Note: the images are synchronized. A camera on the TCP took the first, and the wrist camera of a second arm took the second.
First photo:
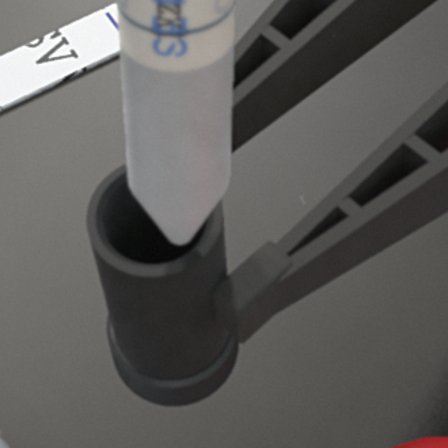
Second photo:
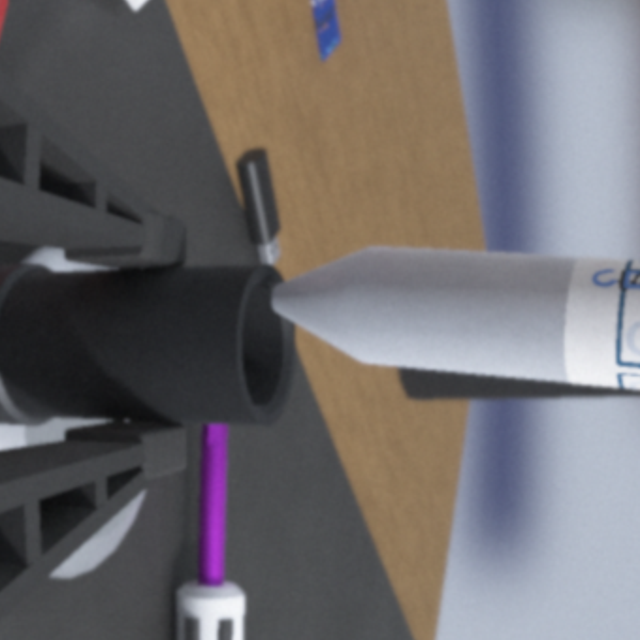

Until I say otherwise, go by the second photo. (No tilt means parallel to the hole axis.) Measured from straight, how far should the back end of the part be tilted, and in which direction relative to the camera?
8°, away from the camera
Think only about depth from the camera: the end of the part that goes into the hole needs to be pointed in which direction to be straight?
Toward the camera
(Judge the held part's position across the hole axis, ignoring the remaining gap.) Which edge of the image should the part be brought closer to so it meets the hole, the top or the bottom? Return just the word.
bottom
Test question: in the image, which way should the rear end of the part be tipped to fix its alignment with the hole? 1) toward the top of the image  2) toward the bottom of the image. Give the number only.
1
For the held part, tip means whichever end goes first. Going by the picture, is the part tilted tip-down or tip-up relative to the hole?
tip-up
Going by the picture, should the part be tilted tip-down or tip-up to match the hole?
tip-down
